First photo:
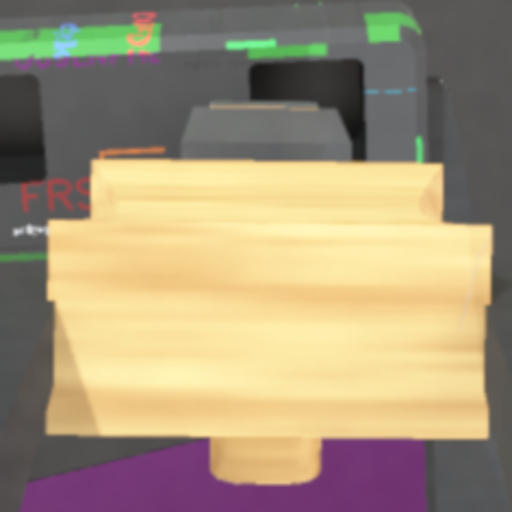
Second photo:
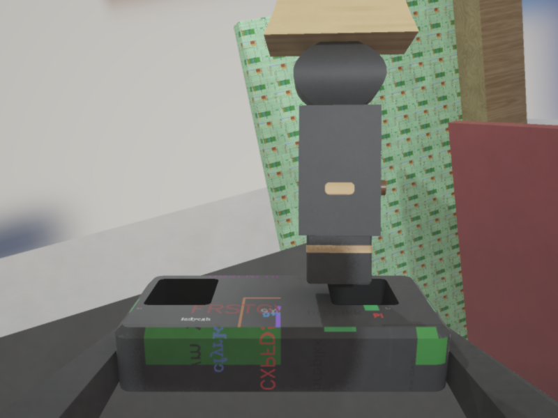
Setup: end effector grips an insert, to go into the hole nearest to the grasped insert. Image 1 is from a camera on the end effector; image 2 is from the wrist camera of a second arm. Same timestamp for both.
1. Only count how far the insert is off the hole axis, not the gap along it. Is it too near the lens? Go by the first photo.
No
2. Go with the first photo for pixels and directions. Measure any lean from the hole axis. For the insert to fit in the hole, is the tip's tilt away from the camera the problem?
Yes
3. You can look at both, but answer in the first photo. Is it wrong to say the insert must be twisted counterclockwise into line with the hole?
No
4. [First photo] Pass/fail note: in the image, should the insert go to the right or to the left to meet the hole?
To the right
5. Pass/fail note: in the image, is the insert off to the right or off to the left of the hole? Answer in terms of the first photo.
Off to the left
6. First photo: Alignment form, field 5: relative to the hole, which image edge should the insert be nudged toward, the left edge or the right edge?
Right edge
